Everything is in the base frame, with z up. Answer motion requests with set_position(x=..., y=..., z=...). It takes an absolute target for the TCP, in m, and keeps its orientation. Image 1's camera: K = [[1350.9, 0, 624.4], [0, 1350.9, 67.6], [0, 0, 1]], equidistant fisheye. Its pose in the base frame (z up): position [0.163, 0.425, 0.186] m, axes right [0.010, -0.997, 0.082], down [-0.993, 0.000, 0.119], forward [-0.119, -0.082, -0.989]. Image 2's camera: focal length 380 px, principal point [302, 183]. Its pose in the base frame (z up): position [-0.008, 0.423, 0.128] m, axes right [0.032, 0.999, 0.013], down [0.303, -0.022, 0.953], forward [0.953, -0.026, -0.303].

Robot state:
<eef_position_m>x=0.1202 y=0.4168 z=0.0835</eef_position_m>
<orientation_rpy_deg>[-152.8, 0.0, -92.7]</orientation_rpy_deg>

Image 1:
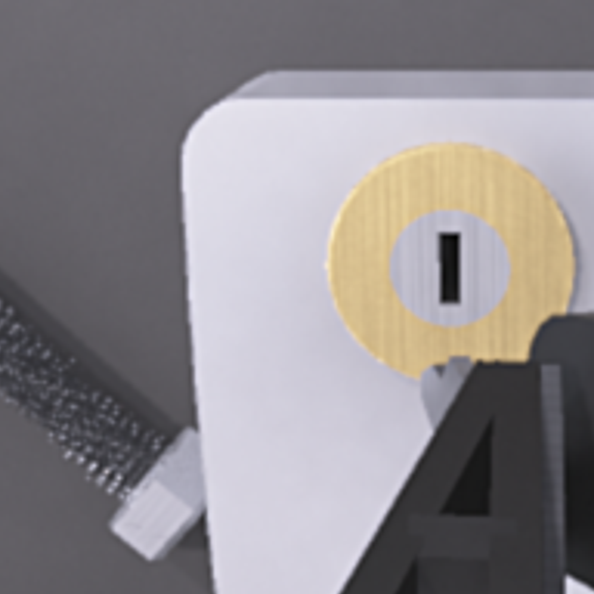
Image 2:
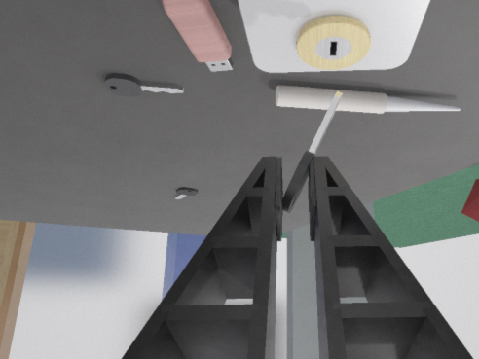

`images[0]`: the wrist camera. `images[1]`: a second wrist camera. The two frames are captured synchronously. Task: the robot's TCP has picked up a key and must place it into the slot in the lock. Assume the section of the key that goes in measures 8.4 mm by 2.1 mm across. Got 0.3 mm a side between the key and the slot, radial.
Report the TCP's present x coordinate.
0.1202
